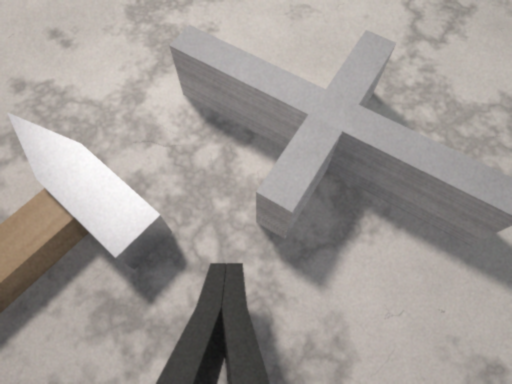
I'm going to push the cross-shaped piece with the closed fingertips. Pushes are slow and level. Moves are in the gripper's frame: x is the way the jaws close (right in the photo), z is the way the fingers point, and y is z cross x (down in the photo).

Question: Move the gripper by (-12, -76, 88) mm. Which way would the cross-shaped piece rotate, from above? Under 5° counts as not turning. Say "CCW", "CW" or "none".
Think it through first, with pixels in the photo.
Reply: The push goes from (227, 288) to (211, 52).
In the photo, it goes mostly up.
The center of mass is at (326, 132). Projected to the push's height, it's at (324, 136).
The push's line passes left of the center of mass.
Pushing up, left of the center of mass, turns it clockwise.
Answer: CW
